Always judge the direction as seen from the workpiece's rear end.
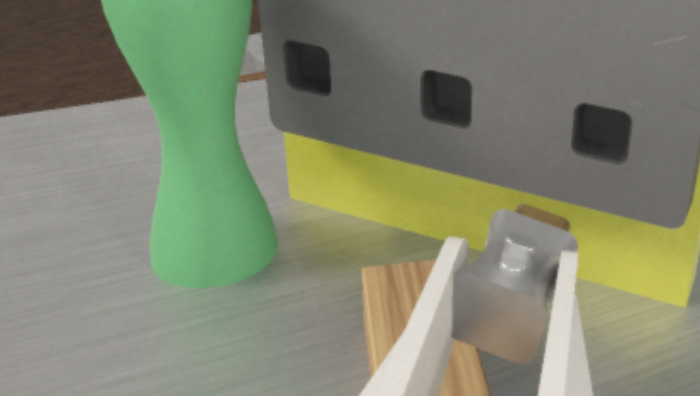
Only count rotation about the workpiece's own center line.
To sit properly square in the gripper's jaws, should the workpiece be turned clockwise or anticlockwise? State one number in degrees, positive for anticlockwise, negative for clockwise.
9
